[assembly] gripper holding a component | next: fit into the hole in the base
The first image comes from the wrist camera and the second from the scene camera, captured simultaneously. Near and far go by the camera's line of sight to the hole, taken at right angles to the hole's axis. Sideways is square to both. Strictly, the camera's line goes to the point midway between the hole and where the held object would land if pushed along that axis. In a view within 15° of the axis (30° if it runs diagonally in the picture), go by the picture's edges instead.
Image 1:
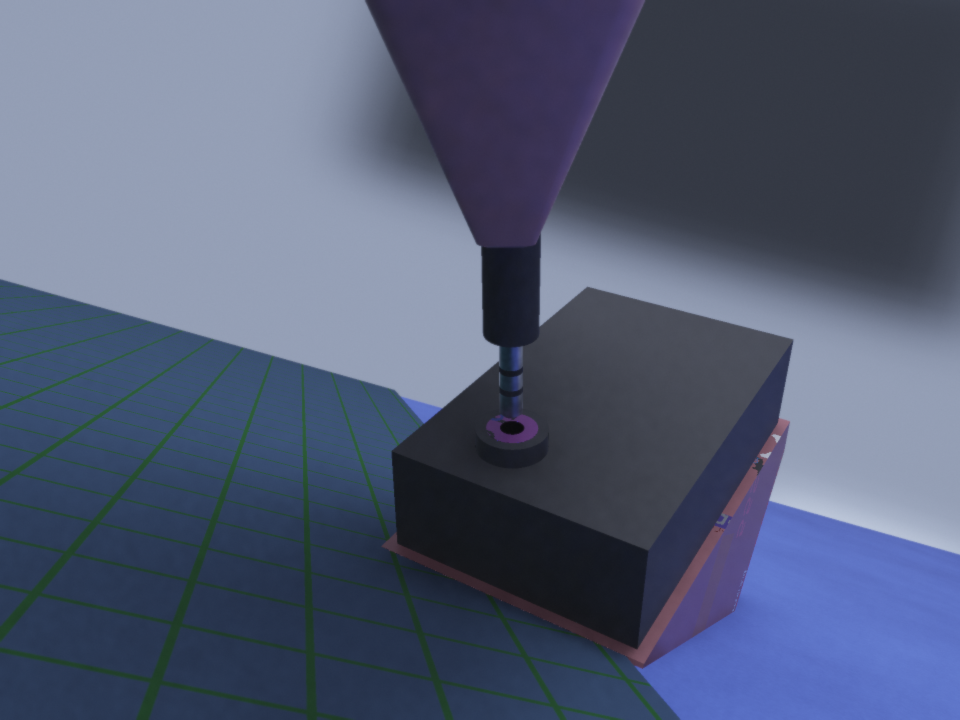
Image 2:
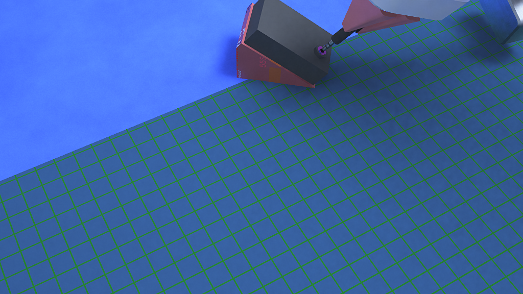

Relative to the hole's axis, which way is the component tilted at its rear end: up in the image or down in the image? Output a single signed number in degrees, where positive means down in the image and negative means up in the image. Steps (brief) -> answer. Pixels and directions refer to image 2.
Tip at (323, 49)
20 mm back along its center line: (340, 35)
If it were straight, that would be at (340, 35)
The difference has a component of 0.5 px down in the image
At about 1.34 px/mm, that's 0.5 / 1.34 = 0.4 mm
Its rear end leans asin(0.4 / 20) = 1° that way, so its tip points up in the image
Final answer: 1
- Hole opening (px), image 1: (512, 427)
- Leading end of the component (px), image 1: (511, 413)
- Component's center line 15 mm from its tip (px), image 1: (511, 327)
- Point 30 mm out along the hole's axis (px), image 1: (514, 244)
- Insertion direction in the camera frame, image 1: [0.00, 0.86, 0.51]
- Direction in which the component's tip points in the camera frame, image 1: [0.02, 0.85, 0.52]
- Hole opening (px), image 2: (322, 50)
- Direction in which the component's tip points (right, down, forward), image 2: [-0.57, 0.39, 0.72]
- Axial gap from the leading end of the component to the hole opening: 2.2 mm
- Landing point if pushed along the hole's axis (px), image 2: (321, 50)
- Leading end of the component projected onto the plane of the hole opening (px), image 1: (510, 425)
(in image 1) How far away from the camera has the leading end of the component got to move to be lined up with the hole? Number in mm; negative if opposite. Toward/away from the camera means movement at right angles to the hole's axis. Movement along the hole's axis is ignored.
-0.6
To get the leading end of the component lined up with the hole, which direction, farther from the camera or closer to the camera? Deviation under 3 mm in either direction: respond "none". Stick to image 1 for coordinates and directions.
none
